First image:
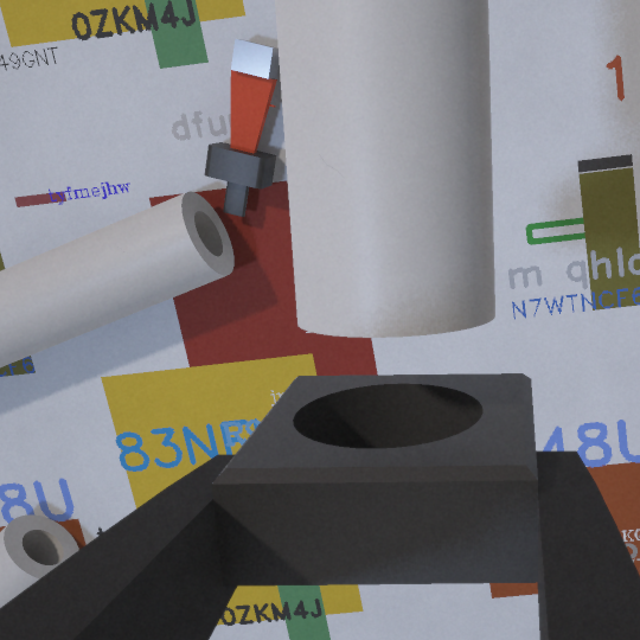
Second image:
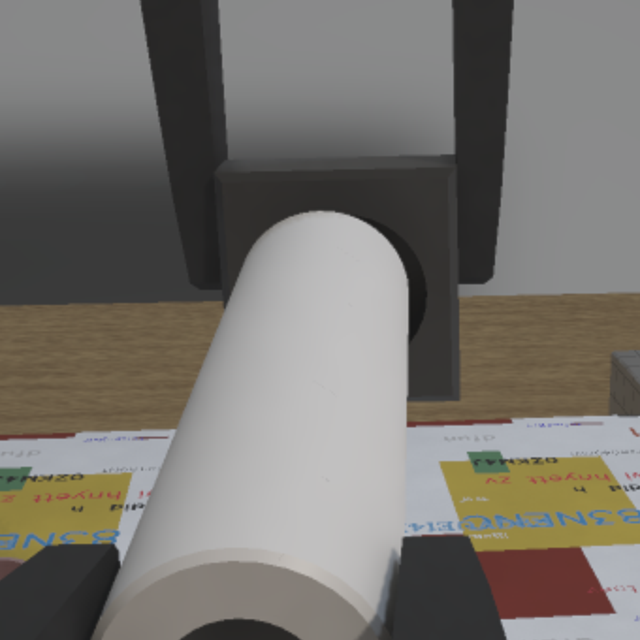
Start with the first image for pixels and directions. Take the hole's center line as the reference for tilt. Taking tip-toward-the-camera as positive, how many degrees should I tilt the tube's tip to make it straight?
-4 degrees

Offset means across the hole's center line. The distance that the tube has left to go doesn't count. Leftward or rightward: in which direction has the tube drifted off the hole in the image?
Rightward

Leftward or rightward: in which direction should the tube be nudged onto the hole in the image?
Leftward

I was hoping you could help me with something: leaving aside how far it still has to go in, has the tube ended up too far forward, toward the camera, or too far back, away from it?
forward

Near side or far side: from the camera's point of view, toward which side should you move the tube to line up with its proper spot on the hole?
Far side
